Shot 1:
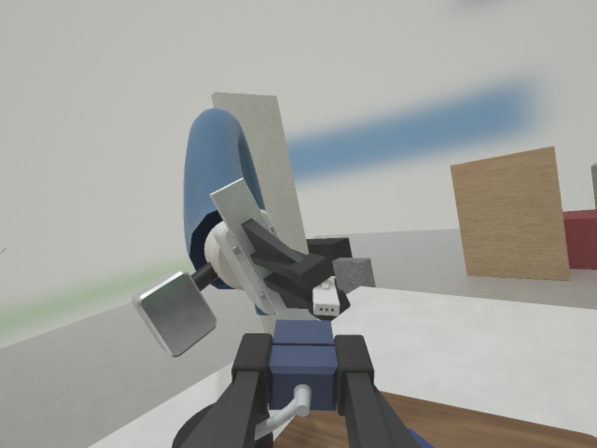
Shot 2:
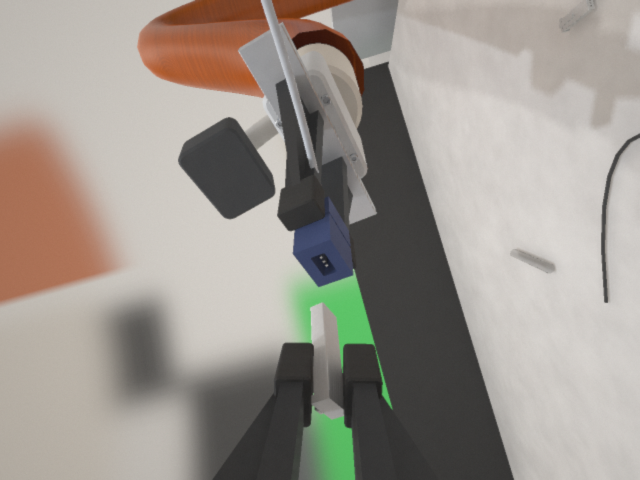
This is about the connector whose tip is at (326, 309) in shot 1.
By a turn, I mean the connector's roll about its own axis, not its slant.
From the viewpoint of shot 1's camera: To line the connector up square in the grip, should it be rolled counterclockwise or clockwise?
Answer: counterclockwise
